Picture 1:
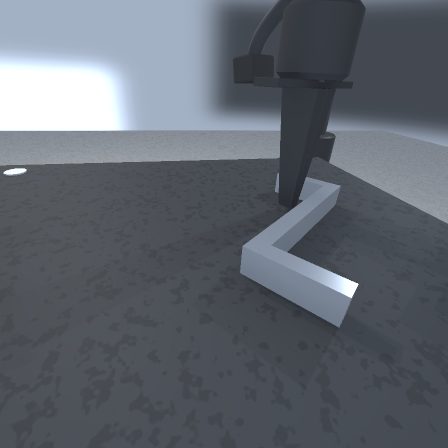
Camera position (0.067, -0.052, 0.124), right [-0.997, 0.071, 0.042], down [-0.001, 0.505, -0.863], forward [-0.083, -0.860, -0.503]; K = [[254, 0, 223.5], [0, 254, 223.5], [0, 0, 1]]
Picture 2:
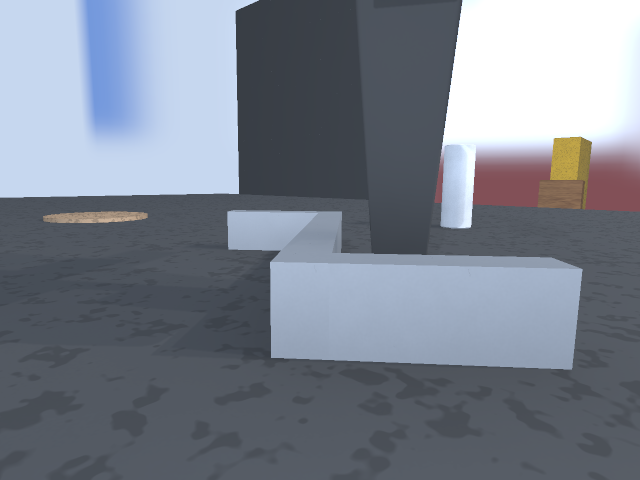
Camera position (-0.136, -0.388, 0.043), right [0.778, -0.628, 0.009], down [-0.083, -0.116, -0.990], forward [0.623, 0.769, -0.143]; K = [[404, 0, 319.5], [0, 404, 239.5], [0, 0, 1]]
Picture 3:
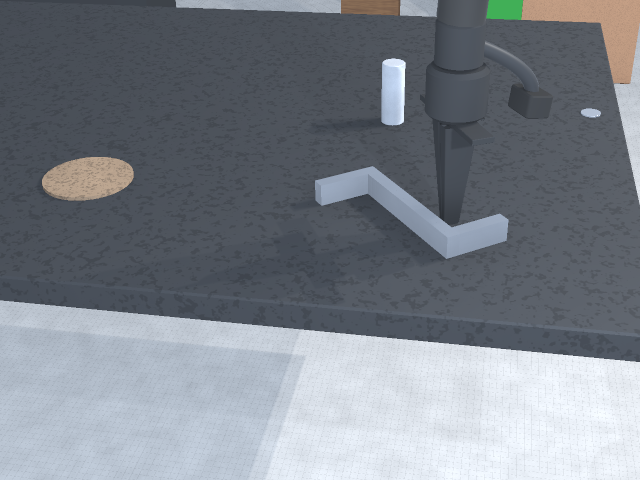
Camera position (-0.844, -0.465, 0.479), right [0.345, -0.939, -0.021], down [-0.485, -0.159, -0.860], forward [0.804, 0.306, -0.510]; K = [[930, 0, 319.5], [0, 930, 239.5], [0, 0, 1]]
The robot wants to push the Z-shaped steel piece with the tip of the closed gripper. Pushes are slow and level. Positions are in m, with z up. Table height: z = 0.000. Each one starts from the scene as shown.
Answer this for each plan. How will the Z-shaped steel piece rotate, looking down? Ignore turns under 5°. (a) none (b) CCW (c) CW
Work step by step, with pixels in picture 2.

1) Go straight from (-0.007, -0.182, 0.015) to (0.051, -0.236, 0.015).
Center of mass: (322, 251)
Path: (271, 227) to (403, 230)
Looking along the push, its line passes 0.060 m left of the center of mass.
Pushing on the left turns it clockwise.
Answer: c

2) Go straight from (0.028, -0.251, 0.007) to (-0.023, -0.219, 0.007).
Center of mass: (322, 251)
Path: (398, 252) to (283, 253)
Looking along the push, its line passes 0.026 m right of the center of mass.
Pushing on the right turns it counterclockwise.
Answer: b

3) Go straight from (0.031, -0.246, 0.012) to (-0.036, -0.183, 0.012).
Center of mass: (322, 251)
Path: (395, 240) to (227, 237)
Looking along the push, its line passes 0.039 m right of the center of mass.
Pushing on the right turns it counterclockwise.
Answer: b
